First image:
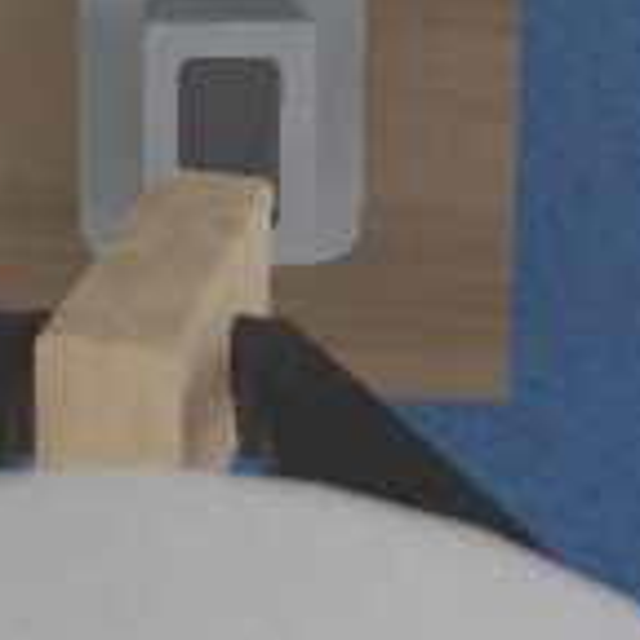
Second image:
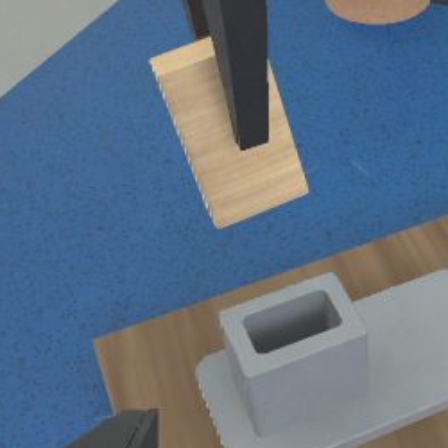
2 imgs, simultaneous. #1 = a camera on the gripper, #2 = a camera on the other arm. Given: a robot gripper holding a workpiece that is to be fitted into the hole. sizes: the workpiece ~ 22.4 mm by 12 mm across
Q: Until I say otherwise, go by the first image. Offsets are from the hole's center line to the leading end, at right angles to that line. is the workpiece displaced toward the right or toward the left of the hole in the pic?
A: toward the left
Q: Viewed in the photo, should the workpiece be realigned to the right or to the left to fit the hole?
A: Right
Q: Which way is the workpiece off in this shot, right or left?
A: It's off to the left.
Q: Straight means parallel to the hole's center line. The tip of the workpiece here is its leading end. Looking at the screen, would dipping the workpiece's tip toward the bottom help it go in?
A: Yes
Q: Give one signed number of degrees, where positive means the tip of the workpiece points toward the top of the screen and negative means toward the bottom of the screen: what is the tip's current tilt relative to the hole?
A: 6
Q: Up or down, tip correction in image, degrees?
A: Down 6°
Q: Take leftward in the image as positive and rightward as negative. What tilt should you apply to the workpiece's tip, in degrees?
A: 15°
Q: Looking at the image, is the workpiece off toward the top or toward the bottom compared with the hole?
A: It's off toward the bottom of the image.
